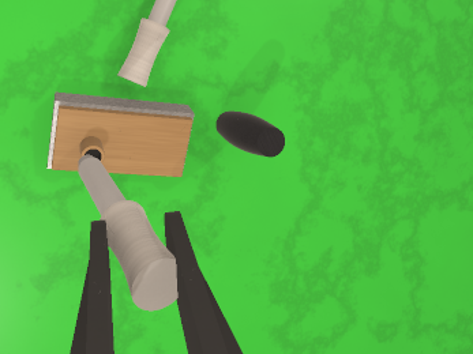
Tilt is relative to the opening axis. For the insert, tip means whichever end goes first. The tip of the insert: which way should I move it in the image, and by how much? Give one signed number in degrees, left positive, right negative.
-10°
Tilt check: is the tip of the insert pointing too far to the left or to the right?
left
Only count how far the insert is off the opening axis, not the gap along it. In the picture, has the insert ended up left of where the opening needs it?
Yes
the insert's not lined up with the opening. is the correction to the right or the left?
to the right
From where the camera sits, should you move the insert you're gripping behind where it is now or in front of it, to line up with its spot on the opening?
Behind
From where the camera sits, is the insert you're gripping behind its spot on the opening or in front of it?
In front
